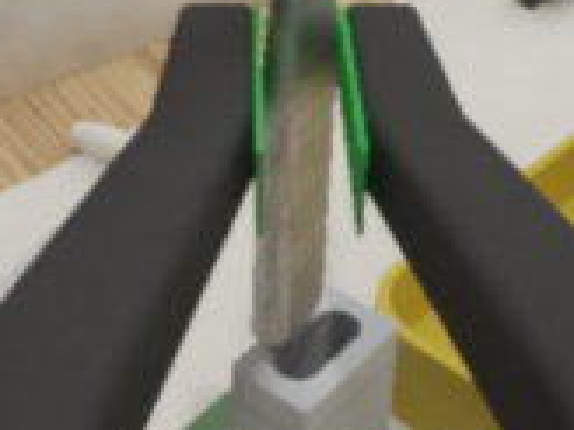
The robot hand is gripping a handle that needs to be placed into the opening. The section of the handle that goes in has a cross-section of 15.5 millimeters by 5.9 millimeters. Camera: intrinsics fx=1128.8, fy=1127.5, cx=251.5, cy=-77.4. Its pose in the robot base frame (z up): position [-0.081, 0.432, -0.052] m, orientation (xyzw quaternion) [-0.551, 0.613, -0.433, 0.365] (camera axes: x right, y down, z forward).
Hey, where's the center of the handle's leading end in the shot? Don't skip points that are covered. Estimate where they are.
(286, 332)
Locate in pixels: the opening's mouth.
(317, 343)
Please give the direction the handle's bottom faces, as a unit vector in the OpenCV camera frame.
[-0.03, 0.93, 0.35]
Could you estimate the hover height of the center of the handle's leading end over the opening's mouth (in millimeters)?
1 mm
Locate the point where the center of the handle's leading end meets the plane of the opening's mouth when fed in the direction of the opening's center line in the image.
(286, 339)
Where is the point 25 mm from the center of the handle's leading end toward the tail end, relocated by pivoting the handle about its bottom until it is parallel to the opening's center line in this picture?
(294, 182)
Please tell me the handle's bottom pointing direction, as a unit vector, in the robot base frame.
[-0.01, 0.00, -1.00]
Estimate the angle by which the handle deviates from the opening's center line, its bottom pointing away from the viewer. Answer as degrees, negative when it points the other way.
0
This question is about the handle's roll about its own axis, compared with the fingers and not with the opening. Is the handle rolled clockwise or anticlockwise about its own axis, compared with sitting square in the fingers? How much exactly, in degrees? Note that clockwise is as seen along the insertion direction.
clockwise, 29 degrees
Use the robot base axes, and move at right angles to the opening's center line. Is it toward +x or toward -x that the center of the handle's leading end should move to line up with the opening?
-x
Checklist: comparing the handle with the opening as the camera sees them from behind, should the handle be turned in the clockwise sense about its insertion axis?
Yes
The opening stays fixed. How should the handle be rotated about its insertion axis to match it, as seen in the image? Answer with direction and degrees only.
clockwise 11 degrees
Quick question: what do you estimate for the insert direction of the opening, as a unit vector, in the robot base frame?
[0.00, 0.00, -1.00]
